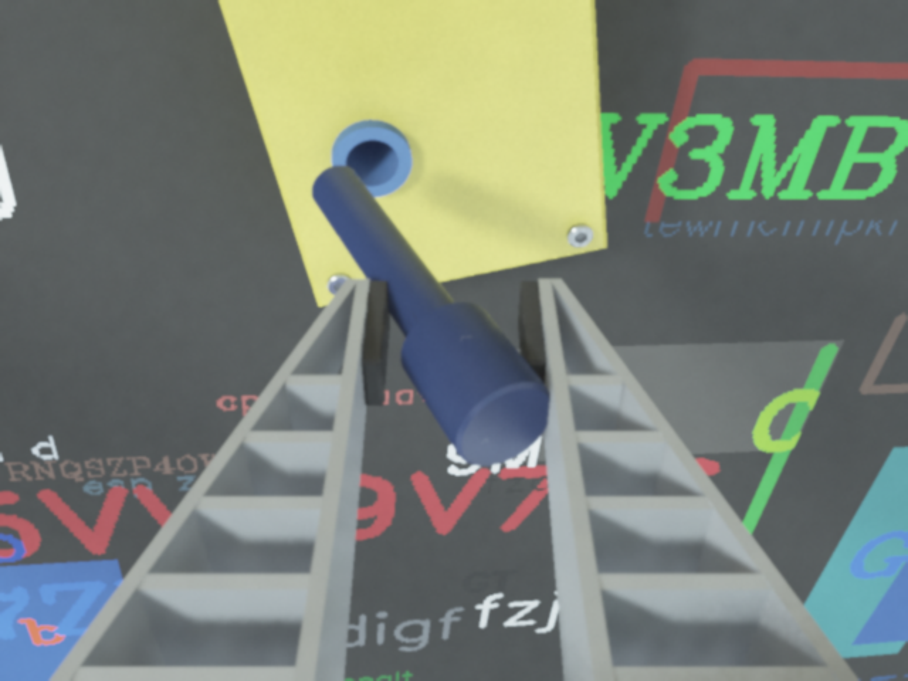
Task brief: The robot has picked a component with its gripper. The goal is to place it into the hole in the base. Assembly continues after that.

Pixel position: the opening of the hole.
[372, 163]

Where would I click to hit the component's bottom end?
[333, 185]

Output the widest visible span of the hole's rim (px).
53 px

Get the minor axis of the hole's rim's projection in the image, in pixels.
46 px

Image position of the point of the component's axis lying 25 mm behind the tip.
[397, 274]

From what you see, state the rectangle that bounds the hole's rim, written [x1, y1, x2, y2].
[345, 139, 398, 186]

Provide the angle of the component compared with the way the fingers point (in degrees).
26 degrees

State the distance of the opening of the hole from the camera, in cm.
16.6 cm

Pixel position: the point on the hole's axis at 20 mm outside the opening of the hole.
[381, 229]

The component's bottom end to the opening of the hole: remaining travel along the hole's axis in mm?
15.5 mm

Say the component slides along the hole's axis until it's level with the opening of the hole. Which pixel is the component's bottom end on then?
[330, 136]

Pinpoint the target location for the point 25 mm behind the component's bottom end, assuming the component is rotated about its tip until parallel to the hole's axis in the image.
[341, 283]

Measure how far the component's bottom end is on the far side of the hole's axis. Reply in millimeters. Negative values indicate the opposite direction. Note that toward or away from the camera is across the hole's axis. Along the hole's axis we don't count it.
-5.9

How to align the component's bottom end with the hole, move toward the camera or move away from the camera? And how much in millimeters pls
away, 5.9 mm

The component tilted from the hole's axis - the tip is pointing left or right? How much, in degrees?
left, 18 degrees

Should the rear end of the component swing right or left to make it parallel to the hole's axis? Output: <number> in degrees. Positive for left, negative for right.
18

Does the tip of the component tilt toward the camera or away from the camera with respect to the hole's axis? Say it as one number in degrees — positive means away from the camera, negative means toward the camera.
-1
